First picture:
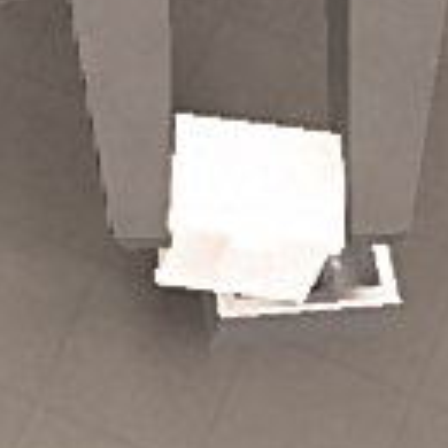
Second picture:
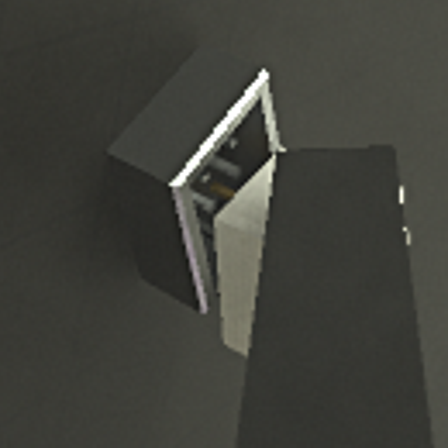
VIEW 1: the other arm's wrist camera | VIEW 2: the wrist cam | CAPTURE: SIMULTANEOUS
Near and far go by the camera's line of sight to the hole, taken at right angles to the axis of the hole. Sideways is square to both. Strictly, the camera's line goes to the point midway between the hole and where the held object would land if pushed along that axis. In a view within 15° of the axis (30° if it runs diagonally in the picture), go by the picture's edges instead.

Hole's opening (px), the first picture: (298, 240)
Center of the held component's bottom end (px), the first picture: (231, 242)
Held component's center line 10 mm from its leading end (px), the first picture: (250, 198)
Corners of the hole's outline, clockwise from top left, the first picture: (217, 196), (360, 184), (382, 286), (235, 298)
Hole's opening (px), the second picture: (237, 191)
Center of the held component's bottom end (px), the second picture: (250, 241)
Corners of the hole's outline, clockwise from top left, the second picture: (261, 95), (279, 197), (214, 289), (189, 185)
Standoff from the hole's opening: 0.5 mm
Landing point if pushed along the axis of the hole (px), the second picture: (246, 239)
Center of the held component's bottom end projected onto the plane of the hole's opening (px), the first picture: (231, 244)
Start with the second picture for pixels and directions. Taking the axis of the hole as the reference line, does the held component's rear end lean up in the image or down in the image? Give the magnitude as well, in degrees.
2° up
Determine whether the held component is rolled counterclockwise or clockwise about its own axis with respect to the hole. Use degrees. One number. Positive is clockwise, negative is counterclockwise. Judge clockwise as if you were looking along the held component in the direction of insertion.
12
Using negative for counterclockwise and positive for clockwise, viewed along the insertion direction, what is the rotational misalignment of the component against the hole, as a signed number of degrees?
+12°
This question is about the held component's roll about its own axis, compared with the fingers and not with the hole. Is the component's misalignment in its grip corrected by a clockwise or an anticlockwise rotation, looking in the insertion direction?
Anticlockwise
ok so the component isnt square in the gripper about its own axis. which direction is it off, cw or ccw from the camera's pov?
cw
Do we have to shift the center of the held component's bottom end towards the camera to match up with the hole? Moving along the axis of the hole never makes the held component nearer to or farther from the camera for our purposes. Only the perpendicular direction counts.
Yes
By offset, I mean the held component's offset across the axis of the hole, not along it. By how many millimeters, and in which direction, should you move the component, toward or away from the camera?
5.8 mm toward the camera
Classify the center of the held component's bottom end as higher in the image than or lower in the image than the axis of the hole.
Lower
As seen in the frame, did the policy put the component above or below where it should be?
Below
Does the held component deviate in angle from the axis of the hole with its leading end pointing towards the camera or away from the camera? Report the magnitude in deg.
2° away
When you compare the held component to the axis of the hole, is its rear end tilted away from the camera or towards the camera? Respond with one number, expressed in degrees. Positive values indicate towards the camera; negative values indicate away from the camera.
2
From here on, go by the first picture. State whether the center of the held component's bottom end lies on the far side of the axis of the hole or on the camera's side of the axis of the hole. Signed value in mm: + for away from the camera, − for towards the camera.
-2.8
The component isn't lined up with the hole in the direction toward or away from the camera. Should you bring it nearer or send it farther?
Farther
